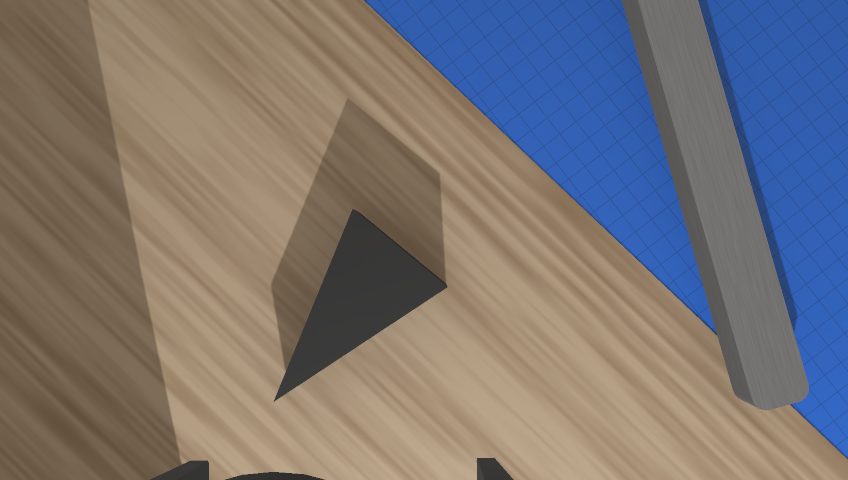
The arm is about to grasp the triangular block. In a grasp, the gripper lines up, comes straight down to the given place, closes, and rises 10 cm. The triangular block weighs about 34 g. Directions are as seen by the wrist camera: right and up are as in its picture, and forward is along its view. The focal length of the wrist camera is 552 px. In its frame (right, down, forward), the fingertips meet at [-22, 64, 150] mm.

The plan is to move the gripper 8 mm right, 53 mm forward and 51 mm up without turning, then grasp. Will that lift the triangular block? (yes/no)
no

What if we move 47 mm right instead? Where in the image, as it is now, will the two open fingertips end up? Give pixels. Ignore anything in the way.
[382, 477] and [651, 475]

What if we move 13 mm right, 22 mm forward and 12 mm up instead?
[278, 407] and [511, 405]

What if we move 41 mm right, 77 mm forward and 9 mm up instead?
[382, 375] and [560, 373]
